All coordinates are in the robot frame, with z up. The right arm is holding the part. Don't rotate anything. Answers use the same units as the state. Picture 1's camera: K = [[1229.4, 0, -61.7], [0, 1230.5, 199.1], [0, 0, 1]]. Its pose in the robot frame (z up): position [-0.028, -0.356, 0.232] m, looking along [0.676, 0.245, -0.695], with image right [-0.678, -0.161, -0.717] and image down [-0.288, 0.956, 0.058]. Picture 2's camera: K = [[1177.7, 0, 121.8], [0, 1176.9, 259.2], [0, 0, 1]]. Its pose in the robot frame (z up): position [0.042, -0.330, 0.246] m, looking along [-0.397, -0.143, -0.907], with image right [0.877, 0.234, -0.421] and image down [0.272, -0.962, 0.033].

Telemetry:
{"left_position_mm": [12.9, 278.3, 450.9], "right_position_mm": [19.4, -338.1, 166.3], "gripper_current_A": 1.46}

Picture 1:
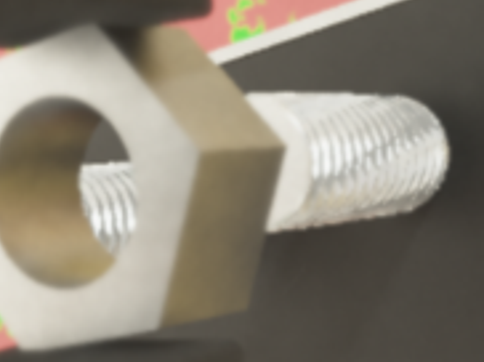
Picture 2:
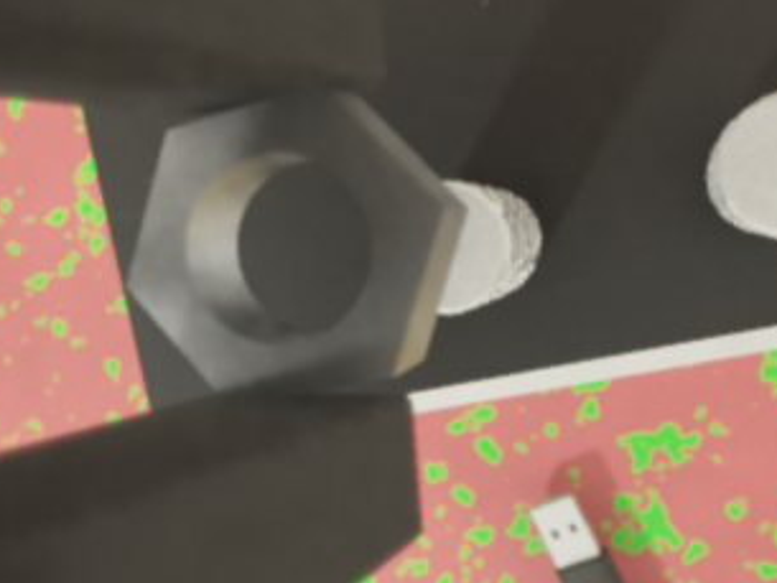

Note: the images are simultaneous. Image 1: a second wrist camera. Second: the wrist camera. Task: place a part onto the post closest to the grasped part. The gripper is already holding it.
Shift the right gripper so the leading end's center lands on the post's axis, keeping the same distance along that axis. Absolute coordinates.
[24.6, -337.3, 166.3]
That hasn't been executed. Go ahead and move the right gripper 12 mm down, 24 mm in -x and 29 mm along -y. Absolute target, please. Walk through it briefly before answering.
Now at [19.4, -338.1, 166.3]
Move by [-24.0, -29.0, -12.0]
x: 19.4 - 24.0 = -4.6
y: -338.1 - 29.0 = -367.1
z: 166.3 - 12.0 = 154.3
Answer: [-4.6, -367.1, 154.3]
